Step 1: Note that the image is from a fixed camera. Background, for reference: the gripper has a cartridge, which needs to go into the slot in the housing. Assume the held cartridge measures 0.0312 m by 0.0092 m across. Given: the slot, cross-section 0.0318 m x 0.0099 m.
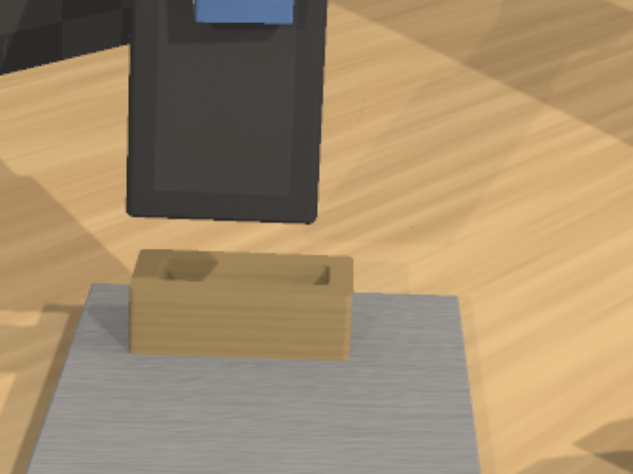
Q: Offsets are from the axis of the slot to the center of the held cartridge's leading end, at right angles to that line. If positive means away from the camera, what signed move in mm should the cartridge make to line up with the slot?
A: +30.0 mm
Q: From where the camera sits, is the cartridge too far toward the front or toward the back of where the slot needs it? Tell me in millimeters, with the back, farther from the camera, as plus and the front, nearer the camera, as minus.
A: -30.0 mm
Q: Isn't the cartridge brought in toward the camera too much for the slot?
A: Yes
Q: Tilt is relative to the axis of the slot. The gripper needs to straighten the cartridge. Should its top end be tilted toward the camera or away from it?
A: toward
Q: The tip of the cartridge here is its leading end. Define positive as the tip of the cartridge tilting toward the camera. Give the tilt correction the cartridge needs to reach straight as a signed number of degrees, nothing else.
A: -4
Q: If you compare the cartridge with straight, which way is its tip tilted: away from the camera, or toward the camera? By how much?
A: Toward the camera, 4 degrees
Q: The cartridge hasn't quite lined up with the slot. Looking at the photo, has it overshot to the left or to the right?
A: It has overshot to the left.
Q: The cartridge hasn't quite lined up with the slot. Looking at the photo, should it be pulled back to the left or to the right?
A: It should be pulled back to the right.
